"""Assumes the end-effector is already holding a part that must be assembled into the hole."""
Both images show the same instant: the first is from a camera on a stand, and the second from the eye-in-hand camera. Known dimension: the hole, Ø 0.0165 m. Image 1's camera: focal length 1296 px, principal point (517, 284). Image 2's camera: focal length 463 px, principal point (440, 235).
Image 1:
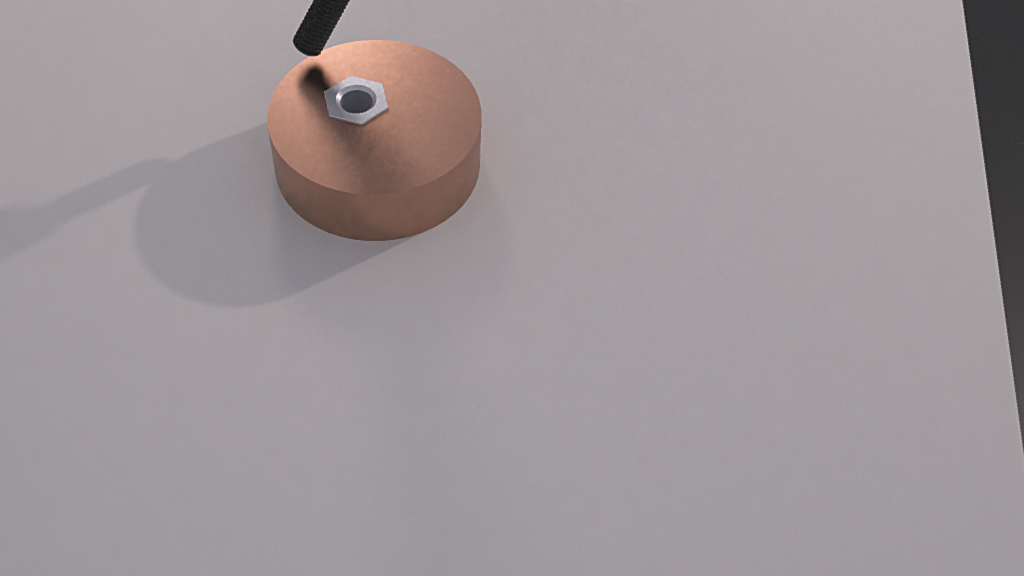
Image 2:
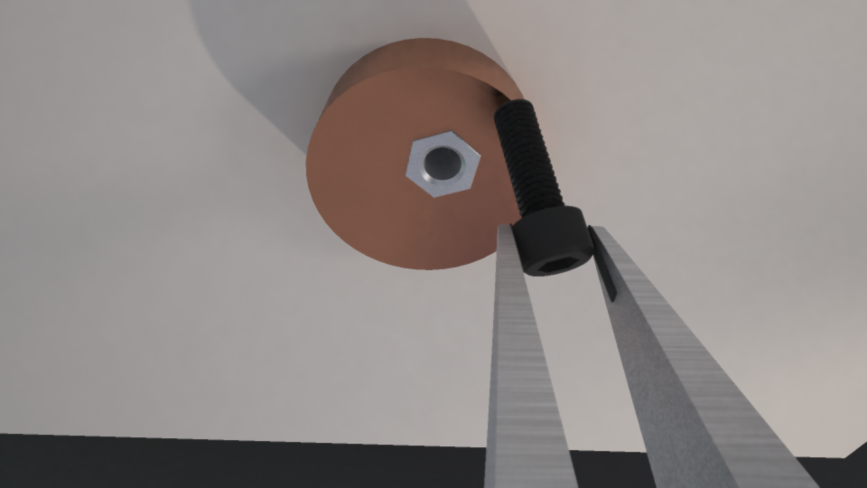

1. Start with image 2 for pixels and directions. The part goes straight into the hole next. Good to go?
Not yet. Swing the part's back end 6° left and 28° towards the camera, pivoting on its tip. Move the part 30.9 mm left and 24.4 mm away from the camera. Then guide it straight in.
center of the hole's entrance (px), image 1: (356, 99)
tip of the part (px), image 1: (306, 46)
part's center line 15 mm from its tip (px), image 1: (318, 24)
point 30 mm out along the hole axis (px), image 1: (352, 54)
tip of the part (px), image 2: (513, 111)
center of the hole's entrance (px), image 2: (442, 166)
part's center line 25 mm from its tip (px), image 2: (529, 167)
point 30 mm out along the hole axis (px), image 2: (442, 207)
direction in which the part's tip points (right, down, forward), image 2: [-0.18, -0.90, 0.39]
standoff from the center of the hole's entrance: 7.4 mm
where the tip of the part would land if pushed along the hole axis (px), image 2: (510, 103)
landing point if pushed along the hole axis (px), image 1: (307, 57)

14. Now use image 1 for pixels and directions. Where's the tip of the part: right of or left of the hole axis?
left

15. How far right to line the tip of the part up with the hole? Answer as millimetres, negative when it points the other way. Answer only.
22.3
